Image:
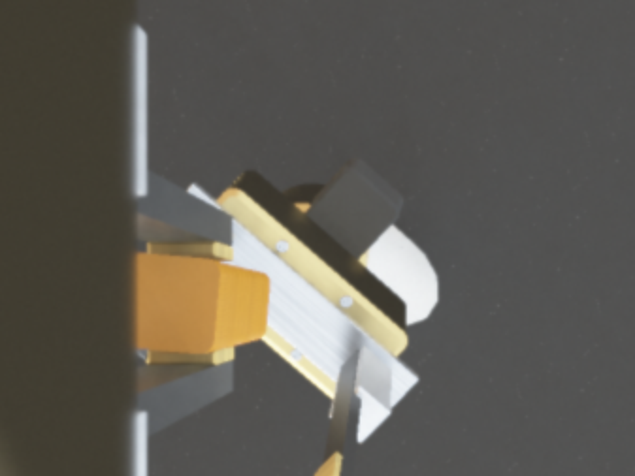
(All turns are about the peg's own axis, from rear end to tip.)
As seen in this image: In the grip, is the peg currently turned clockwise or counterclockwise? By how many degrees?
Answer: clockwise, 5°
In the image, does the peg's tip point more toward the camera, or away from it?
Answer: away
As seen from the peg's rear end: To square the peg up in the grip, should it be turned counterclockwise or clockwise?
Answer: counterclockwise
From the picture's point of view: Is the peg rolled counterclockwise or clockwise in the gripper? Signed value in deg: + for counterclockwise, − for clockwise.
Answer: -5
